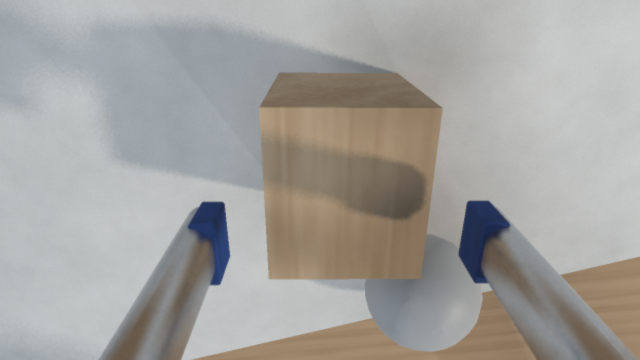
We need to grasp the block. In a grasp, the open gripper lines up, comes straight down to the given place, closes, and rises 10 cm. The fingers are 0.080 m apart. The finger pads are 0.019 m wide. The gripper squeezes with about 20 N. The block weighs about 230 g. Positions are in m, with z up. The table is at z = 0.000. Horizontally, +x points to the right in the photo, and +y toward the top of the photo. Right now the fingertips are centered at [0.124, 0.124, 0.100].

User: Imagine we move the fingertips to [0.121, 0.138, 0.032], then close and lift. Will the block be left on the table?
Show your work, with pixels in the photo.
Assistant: Open fingertips: [247, 134] and [411, 133]
Their height above the table: 0.032 m
Way in: clear.
The fingers overlap it by 0.050 m from their tips.
Width at the pads: 0.063 m
Once gripped, the pads press on it head-on.
Weight: about 230 g
Center of mass: [341, 163], 0.011 m horizontally from the middle of where it's gripped
The pads can hold that.
Answer: No

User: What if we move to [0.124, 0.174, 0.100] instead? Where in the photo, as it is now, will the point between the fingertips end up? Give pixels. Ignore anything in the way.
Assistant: [349, 83]

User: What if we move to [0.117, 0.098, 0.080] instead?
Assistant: [324, 260]

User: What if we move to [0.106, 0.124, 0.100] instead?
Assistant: [293, 229]

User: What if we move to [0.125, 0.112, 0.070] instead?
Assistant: [343, 219]

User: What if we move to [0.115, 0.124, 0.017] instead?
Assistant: [318, 150]

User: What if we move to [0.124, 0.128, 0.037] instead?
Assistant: [336, 156]

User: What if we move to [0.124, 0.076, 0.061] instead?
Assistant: [337, 275]
